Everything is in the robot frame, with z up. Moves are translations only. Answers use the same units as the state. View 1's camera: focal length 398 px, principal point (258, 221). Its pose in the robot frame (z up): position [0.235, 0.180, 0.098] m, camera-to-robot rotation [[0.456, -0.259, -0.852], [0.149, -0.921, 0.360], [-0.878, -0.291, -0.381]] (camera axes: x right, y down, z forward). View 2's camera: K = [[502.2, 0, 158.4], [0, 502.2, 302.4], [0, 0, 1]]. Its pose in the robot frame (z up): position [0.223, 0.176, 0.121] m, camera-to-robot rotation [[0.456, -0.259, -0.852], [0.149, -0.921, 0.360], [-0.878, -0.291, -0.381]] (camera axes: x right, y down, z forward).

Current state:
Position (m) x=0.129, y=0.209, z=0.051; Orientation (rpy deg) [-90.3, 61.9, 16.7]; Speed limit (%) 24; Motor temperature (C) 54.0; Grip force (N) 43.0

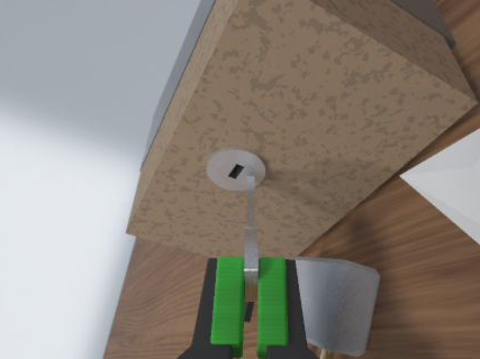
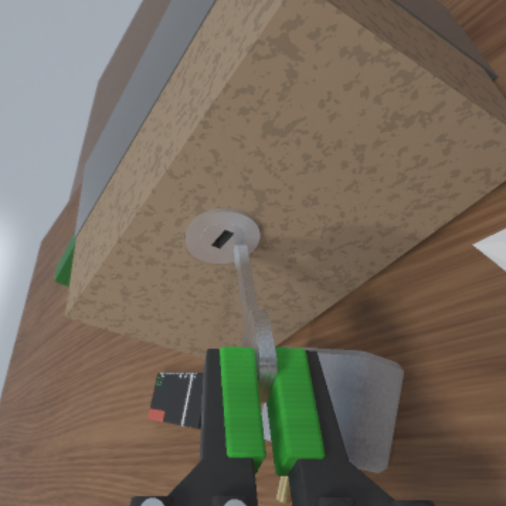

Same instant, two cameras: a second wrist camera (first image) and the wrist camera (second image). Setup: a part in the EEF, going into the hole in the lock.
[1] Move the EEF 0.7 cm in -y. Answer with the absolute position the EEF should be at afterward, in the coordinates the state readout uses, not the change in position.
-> x=0.129, y=0.202, z=0.051
